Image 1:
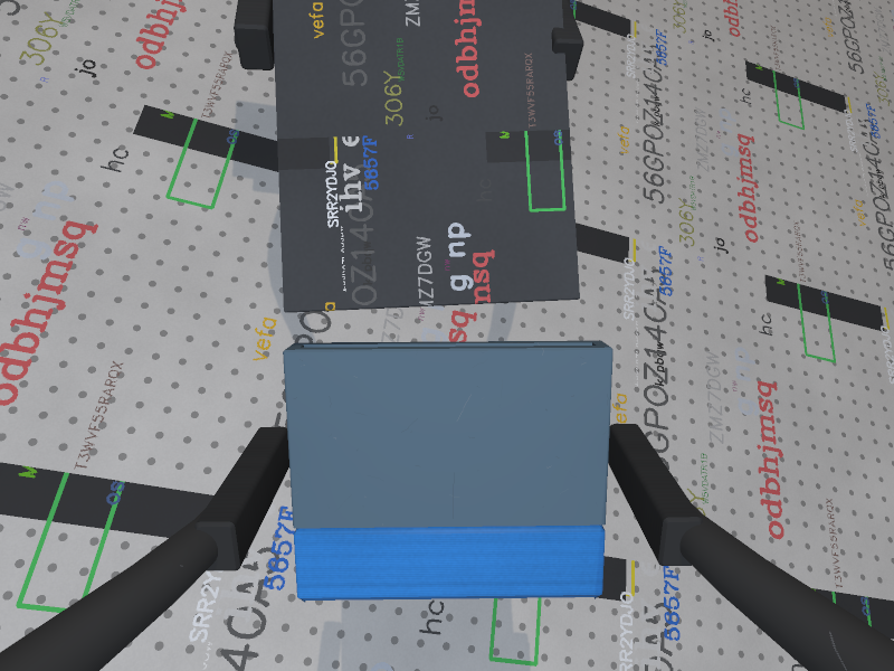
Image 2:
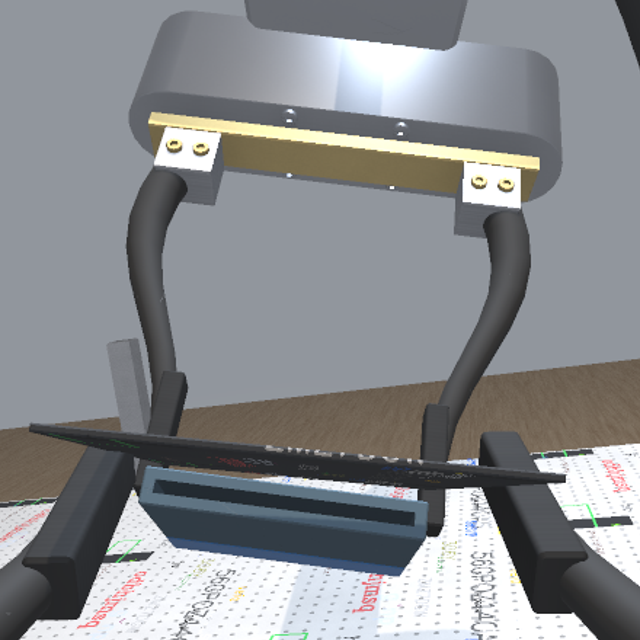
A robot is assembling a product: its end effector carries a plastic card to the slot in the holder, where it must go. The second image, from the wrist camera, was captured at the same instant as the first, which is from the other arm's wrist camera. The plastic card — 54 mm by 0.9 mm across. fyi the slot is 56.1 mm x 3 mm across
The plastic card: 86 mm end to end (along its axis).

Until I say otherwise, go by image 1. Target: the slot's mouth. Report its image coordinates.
[448, 345]

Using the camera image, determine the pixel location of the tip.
[433, 305]

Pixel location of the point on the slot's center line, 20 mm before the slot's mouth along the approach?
[447, 238]

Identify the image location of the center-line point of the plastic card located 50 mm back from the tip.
[420, 39]

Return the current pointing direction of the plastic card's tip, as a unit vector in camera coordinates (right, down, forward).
[0.05, 1.00, -0.05]

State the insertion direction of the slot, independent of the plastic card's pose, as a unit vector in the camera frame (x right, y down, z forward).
[0.01, 0.98, 0.19]

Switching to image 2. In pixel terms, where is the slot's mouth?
[283, 502]

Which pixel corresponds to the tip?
[298, 475]

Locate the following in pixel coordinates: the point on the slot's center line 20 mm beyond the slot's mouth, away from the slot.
[281, 477]

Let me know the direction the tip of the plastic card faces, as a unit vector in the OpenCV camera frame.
[-0.04, 0.17, 0.98]

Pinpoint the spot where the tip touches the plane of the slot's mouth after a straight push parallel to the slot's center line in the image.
[298, 485]

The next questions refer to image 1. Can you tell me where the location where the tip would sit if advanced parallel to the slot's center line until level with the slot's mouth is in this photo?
[434, 349]

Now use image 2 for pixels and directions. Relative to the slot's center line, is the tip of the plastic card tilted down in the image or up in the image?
Up

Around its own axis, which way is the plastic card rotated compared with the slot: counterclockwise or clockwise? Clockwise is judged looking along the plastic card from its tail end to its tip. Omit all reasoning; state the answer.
Counterclockwise

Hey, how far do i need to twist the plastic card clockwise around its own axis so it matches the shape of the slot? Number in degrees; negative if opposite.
2

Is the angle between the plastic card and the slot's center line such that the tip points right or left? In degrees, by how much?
Left, 1 deg

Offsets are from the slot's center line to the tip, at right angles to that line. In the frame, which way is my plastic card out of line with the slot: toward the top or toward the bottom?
top

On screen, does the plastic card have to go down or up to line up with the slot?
Down

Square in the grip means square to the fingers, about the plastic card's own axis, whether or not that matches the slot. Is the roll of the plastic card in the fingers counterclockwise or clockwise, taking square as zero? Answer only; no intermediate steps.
Clockwise

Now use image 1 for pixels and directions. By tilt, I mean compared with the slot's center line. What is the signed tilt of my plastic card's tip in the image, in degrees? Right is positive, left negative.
2°
